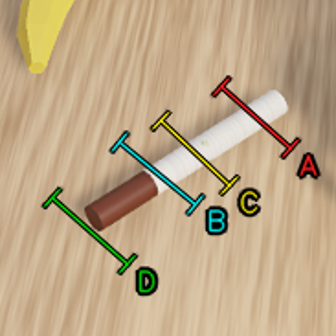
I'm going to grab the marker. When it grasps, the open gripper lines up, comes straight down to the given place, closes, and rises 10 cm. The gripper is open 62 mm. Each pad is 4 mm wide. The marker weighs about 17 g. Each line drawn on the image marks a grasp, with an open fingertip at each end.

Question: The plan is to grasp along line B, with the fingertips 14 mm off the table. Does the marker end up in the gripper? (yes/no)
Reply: no
